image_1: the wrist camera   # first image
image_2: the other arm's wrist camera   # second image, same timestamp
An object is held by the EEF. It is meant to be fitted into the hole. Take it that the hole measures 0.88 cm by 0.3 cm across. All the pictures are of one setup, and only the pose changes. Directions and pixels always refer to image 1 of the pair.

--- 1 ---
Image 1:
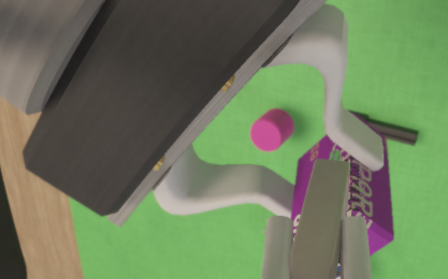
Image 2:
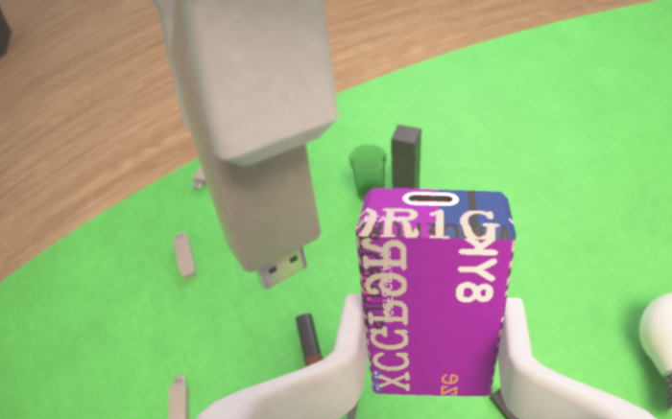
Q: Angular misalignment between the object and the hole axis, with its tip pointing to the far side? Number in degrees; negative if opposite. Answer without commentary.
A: +5

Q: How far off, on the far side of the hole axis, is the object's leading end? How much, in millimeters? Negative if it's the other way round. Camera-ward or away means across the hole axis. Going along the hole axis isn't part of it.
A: -33.8

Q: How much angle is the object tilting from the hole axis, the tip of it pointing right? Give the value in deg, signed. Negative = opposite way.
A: +5
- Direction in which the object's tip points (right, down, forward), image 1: [0.11, -0.63, 0.77]
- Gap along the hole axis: 0.5 mm

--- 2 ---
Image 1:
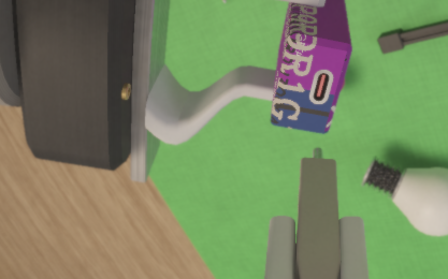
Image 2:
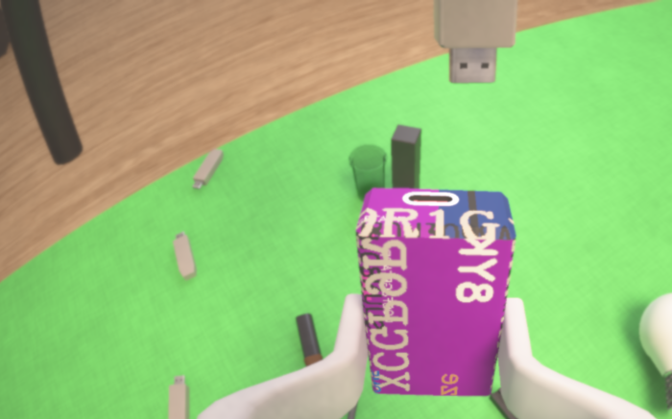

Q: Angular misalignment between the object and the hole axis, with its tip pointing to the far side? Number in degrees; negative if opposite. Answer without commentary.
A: +2

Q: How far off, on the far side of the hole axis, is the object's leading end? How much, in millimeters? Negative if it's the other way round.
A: +6.6

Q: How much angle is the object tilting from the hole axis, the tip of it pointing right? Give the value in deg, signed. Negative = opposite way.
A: +1
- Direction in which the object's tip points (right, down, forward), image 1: [-0.03, -0.66, 0.75]
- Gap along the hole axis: 23.8 mm

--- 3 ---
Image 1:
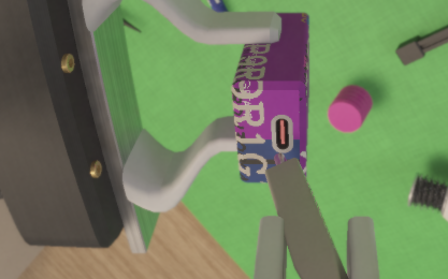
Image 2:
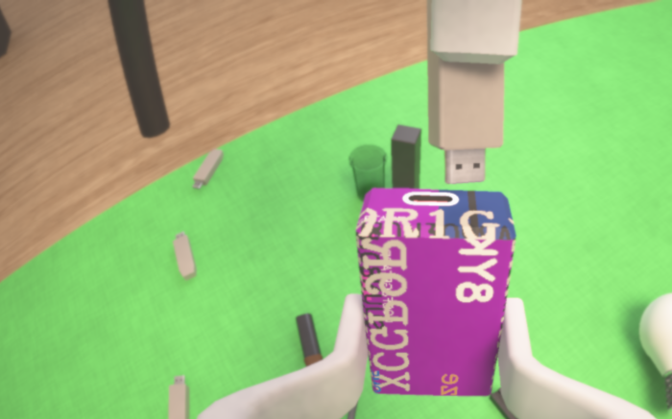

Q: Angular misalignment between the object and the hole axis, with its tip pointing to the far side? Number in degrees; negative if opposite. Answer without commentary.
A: +4

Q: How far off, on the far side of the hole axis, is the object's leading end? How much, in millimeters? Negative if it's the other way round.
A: +6.5

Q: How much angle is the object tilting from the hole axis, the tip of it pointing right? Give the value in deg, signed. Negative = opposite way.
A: -14
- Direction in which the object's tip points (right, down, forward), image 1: [-0.28, -0.61, 0.74]
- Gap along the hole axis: 3.8 mm

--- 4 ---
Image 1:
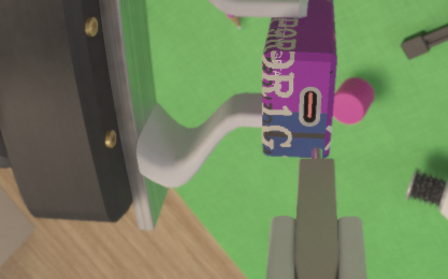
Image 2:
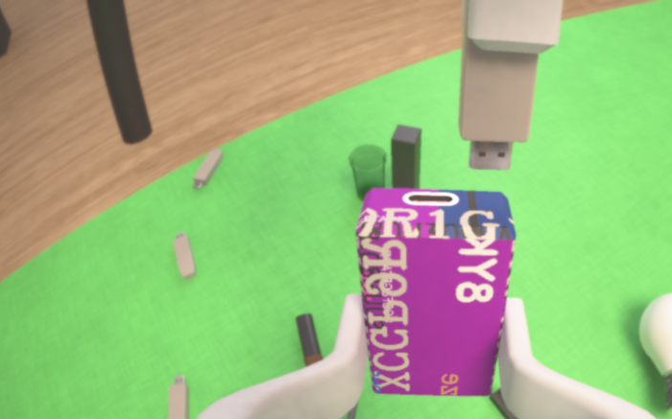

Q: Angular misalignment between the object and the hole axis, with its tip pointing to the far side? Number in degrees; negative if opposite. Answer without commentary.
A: 0

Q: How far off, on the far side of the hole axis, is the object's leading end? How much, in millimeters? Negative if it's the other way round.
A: +11.3

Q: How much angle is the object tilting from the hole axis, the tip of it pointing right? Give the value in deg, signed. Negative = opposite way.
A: 0
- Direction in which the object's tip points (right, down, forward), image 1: [-0.03, -0.66, 0.75]
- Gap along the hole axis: 6.2 mm

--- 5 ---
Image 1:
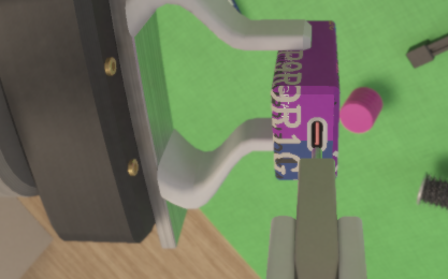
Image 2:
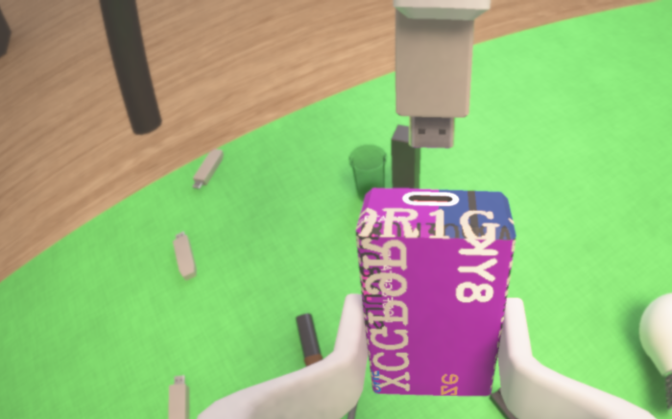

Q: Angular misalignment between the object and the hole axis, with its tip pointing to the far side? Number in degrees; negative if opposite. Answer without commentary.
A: 0

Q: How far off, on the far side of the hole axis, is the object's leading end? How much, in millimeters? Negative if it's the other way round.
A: 0.0

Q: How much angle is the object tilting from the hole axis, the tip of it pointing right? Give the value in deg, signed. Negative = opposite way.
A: 0
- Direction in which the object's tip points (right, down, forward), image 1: [-0.03, -0.66, 0.75]
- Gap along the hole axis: 11.2 mm

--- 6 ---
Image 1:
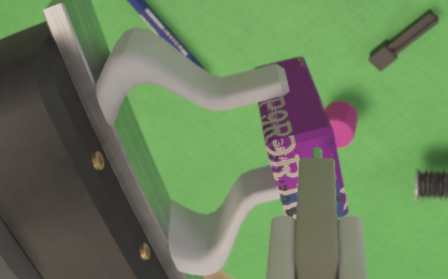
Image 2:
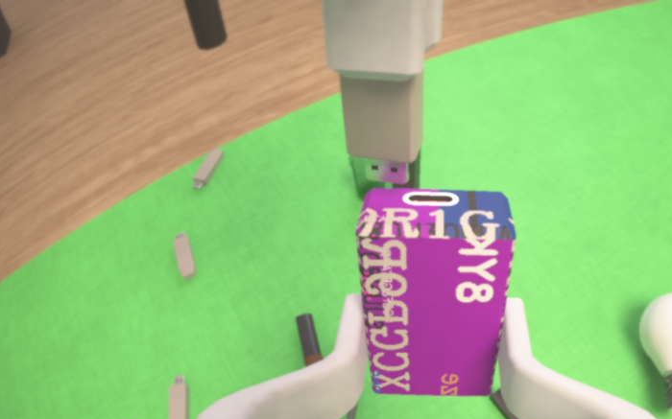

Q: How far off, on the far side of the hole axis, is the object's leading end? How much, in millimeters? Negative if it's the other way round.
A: -8.4

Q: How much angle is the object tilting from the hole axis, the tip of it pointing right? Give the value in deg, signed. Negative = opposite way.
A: +10
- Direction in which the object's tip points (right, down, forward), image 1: [-0.03, -0.66, 0.75]
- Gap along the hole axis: 4.3 mm
